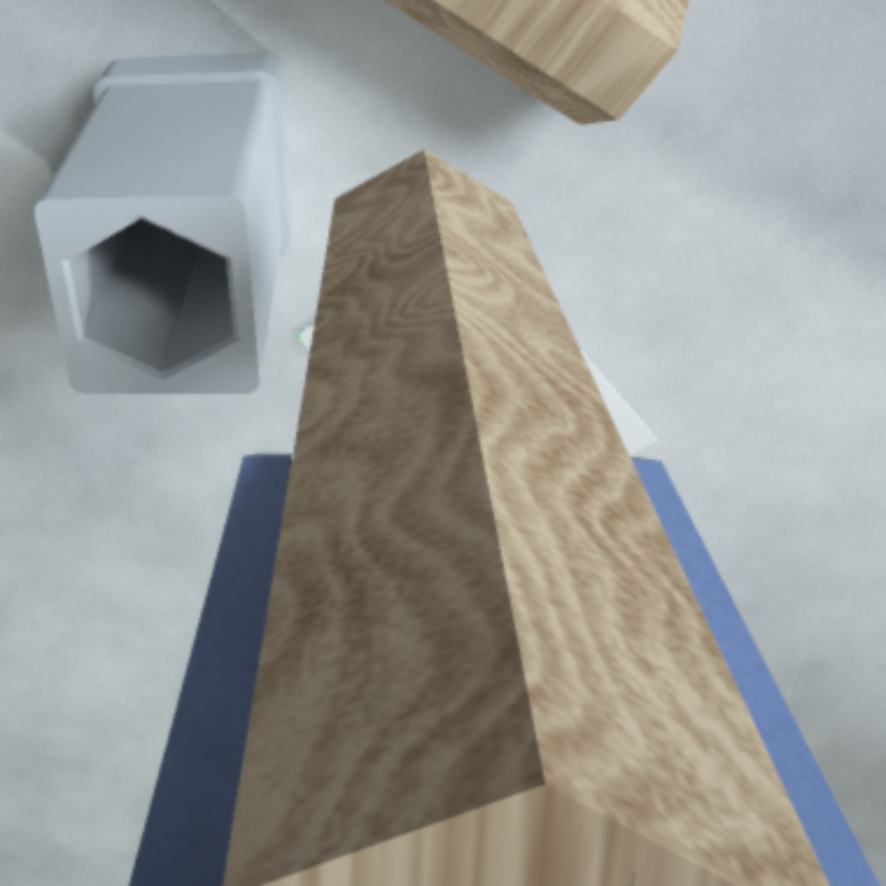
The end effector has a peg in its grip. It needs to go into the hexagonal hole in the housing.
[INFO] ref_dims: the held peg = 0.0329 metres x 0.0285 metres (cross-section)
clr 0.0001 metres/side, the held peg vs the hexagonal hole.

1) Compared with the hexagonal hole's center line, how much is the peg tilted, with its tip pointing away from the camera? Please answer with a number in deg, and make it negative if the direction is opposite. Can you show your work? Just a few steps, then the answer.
If it were straight, the peg would be seen about 29° from end-on
It's seen about 17° from end-on
Its tail end leans 29 - 17 = 12° nearer to the camera, so its tip points further from the camera
So: 12
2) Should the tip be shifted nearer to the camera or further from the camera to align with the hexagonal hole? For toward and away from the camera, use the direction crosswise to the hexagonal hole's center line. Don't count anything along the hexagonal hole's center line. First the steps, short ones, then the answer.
Tip at (419, 247), hexagonal hole at (151, 301)
Gap along the axis ≈ 6.2 mm
Pushed straight in, it lands at (418, 230)
Its miss has a component of 109.0 px nearer to the camera
Scale that way ≈ 4.89 px/mm
Offset = 109.0 / 4.89 = 22.3 mm
So: Further
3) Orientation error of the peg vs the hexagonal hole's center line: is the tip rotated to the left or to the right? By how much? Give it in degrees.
Right, 2°
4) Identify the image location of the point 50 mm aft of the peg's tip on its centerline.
(434, 364)
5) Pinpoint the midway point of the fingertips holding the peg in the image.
(444, 478)
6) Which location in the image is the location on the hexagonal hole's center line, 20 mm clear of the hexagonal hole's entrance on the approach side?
(130, 364)
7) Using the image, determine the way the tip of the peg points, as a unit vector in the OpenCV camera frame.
[0.11, -0.36, 0.93]
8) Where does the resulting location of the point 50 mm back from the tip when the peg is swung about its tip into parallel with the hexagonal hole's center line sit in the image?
(433, 437)
